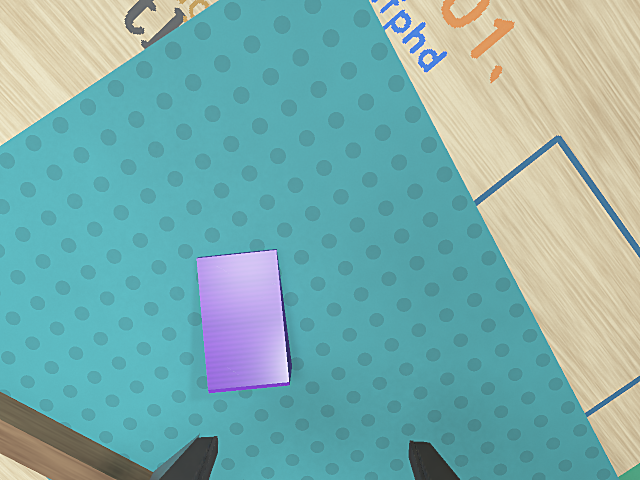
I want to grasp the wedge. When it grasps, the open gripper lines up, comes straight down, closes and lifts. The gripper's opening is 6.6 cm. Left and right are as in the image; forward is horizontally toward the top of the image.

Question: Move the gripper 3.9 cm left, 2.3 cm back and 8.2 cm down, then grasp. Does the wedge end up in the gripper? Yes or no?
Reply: No
